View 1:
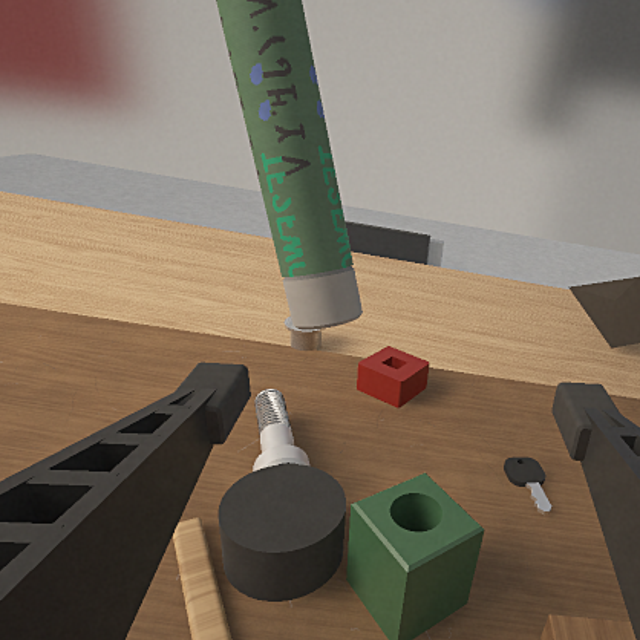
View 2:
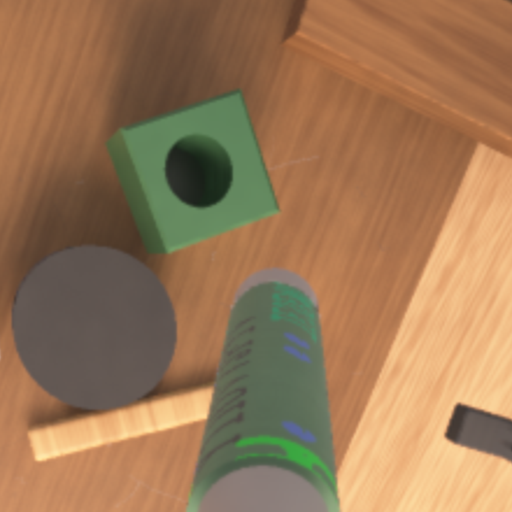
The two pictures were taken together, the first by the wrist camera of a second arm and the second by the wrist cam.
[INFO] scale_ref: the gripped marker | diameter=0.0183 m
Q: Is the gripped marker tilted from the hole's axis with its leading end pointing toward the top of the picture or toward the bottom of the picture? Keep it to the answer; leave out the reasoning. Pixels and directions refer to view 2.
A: Up

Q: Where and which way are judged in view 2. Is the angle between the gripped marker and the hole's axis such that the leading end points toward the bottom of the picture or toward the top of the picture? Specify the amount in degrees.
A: 11 deg up

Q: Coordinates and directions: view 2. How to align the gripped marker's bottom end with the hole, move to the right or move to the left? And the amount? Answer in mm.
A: 0.4 mm left

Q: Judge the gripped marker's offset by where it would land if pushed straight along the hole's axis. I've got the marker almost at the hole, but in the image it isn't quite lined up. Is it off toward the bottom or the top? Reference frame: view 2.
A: bottom

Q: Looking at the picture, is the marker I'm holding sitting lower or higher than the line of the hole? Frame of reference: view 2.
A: lower
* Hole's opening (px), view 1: [416, 511]
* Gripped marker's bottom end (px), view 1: [329, 321]
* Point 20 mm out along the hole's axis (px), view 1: [422, 468]
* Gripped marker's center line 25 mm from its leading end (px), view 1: [308, 224]
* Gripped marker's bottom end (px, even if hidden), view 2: [275, 311]
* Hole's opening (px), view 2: [199, 171]
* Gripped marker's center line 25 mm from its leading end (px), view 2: [273, 344]
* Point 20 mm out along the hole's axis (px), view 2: [214, 165]
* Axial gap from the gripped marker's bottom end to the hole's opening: 75.7 mm
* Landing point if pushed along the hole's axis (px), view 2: [205, 295]
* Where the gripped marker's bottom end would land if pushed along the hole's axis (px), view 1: [323, 528]
